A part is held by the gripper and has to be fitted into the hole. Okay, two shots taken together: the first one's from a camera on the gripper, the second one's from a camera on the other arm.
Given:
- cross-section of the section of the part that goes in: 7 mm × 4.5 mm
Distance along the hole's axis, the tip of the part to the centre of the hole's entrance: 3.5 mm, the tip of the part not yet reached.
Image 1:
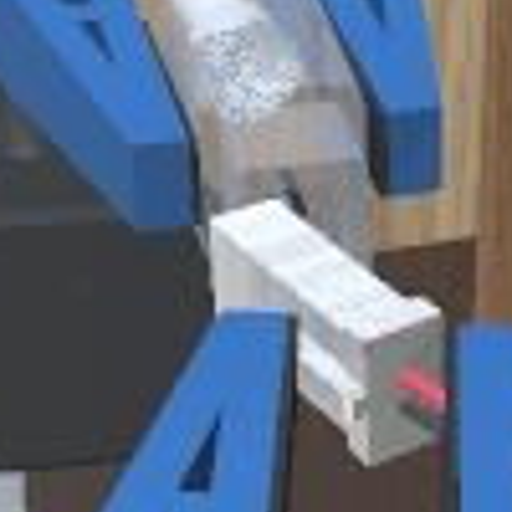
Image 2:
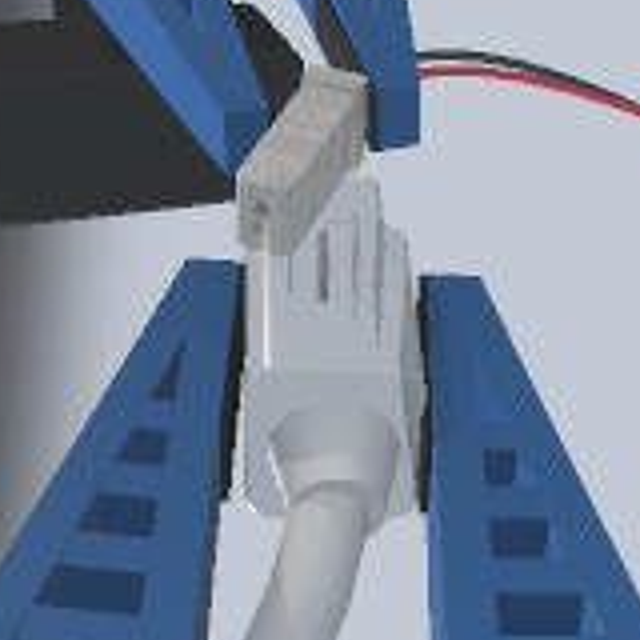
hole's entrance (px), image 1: (305, 238)
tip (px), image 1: (242, 256)
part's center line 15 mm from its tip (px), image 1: (385, 374)
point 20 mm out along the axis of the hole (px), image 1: (376, 418)
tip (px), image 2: (261, 219)
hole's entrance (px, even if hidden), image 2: (321, 233)
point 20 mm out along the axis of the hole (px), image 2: (315, 96)
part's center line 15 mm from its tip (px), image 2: (329, 123)
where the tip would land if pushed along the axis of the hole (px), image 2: (261, 245)
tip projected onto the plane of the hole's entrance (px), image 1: (233, 227)
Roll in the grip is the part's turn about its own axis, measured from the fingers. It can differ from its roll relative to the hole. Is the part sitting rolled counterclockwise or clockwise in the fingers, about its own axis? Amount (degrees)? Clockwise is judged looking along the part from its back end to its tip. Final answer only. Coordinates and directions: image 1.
counterclockwise, 5°
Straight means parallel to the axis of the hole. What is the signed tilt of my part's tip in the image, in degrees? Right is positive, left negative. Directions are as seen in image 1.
-21°
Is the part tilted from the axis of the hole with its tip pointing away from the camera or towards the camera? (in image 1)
towards
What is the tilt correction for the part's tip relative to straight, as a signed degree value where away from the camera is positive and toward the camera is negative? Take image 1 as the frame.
+6°
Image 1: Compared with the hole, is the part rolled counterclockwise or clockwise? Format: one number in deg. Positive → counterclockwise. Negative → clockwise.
0
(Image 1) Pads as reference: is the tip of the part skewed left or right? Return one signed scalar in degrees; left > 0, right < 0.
35
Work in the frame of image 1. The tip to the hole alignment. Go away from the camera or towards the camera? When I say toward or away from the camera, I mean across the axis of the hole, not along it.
away
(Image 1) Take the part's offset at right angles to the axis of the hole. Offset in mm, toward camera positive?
2.3 mm
